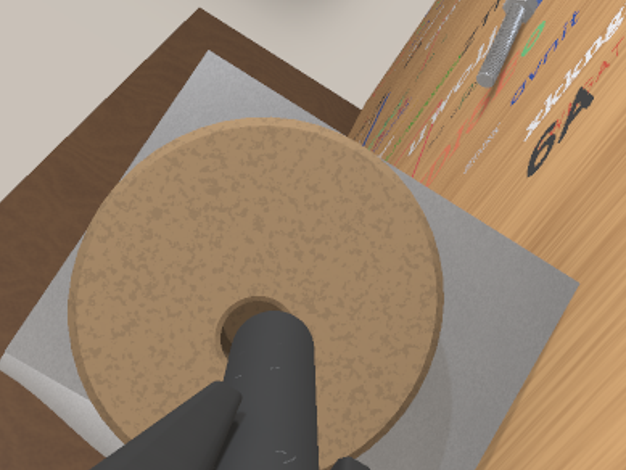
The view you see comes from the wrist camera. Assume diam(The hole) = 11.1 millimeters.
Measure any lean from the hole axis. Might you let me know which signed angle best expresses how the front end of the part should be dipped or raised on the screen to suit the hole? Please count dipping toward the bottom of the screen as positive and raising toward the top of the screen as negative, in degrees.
+7°
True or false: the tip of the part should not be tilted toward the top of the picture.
True
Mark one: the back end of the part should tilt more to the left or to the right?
right
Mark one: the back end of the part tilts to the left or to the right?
left
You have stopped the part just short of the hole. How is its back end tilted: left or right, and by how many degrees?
Left, 3°
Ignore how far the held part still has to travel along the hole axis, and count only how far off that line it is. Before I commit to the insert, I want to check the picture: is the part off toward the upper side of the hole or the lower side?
It's off toward the upper side in the picture.
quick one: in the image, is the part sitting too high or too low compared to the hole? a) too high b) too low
a
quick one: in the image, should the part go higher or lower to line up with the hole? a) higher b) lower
b
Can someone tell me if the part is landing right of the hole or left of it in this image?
It's landing right of it.
